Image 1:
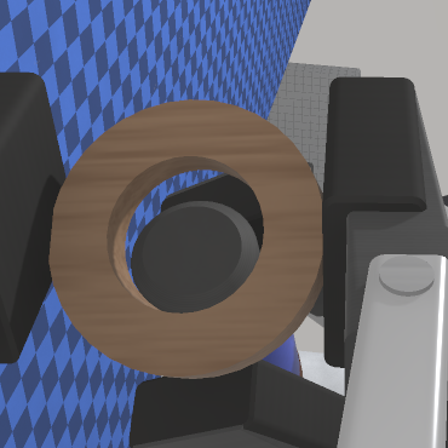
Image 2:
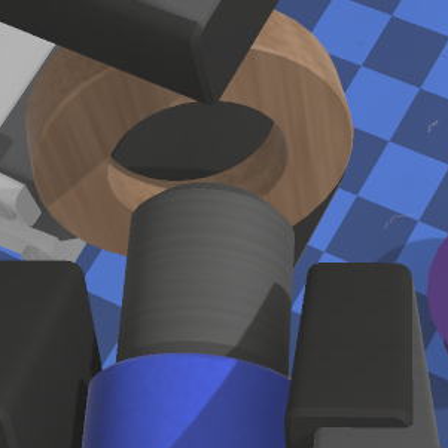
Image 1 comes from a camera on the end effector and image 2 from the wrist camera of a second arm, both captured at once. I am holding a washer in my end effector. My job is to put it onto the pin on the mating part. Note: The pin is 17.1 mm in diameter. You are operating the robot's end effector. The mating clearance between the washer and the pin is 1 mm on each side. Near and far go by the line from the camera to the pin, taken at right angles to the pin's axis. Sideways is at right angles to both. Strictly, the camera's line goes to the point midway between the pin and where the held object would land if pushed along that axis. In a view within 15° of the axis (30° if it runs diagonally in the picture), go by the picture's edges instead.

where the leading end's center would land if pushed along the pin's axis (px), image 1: (205, 260)
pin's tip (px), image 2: (214, 216)

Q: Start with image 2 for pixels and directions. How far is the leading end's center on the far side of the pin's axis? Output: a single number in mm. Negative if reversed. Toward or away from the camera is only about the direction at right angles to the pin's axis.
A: -1.5

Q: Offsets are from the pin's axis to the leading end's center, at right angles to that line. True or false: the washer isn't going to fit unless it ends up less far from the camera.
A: False
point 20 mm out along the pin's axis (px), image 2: (226, 60)
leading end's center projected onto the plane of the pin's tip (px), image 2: (196, 206)
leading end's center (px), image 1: (198, 243)
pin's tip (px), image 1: (192, 249)
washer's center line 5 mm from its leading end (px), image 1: (187, 235)
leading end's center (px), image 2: (199, 166)
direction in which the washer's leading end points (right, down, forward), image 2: [0.26, 0.88, -0.40]

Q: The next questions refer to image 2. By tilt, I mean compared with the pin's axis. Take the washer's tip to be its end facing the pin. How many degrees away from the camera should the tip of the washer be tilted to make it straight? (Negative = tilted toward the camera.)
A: 8°

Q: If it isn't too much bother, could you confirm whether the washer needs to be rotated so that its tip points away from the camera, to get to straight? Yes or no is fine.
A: Yes
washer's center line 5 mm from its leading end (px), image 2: (190, 130)
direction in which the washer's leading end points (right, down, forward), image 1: [0.09, 0.23, 0.97]

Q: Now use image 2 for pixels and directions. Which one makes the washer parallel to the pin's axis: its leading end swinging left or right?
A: left

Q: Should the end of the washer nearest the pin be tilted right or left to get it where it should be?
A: left

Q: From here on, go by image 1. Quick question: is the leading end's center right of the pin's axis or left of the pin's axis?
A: right

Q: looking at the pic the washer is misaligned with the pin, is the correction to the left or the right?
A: to the left

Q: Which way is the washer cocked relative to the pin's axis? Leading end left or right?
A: right

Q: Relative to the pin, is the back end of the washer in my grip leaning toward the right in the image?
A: No
